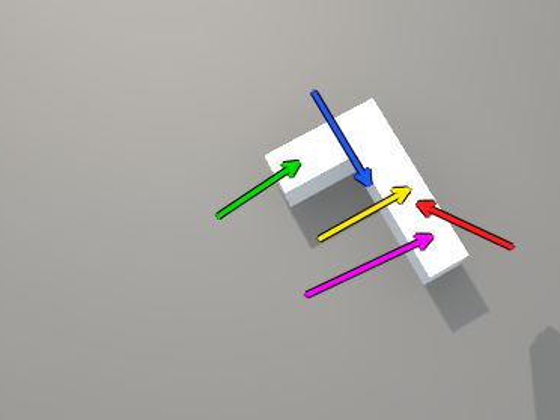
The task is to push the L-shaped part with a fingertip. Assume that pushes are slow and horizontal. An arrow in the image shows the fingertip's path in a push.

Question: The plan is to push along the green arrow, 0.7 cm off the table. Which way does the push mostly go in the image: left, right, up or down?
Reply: right

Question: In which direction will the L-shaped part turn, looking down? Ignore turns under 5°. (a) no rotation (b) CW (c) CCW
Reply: b
